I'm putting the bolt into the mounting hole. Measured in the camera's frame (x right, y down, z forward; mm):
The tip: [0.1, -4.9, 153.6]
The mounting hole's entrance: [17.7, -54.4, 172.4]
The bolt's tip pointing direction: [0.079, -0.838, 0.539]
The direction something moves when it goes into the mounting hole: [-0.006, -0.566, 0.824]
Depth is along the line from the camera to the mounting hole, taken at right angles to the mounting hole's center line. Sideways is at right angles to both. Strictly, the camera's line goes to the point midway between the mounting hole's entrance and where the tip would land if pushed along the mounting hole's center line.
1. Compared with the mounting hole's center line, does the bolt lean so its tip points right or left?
right
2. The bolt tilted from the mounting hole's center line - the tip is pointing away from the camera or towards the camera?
towards
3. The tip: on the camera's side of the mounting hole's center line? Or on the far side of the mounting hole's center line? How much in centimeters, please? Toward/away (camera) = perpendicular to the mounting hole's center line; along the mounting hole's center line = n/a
far side, 2.72 cm
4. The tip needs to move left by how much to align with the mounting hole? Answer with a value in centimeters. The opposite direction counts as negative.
-2.20
